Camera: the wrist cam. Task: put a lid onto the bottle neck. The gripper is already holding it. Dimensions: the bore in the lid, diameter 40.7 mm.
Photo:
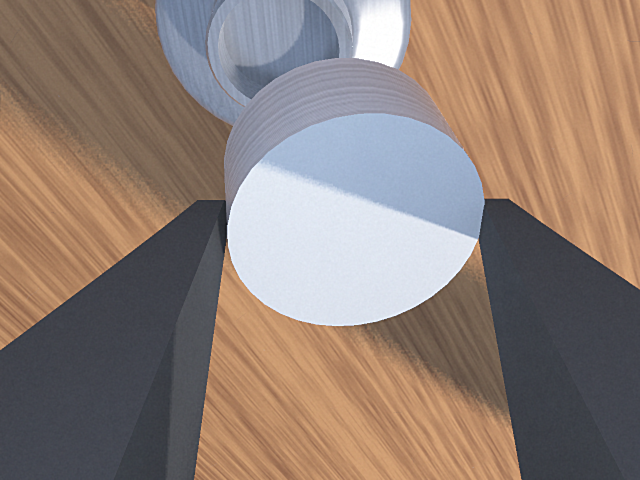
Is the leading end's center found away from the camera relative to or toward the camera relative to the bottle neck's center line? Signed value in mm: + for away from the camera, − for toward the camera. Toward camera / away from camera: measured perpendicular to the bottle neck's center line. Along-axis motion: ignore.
-2.4
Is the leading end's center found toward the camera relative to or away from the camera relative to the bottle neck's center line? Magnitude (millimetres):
2.4 mm toward
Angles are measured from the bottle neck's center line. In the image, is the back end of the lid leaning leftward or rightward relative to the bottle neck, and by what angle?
Rightward, 9°
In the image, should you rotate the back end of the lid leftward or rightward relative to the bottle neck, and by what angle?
Leftward, 9°
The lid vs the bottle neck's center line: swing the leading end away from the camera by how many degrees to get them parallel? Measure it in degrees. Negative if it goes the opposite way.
-2
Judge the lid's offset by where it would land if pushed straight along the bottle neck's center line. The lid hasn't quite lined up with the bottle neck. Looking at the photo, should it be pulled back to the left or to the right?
It should be pulled back to the left.
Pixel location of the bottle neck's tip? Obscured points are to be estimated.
(278, 51)
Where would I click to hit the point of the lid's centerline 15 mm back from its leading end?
(350, 208)
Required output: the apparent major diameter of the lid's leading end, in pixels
226
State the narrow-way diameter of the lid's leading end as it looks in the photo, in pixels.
192
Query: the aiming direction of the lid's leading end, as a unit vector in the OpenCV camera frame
[-0.14, -0.60, 0.79]
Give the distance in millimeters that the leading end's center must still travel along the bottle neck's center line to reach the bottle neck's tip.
57.9 mm
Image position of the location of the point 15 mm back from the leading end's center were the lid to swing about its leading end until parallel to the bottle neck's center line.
(337, 209)
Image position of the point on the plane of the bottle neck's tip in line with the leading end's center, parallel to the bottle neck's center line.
(336, 48)
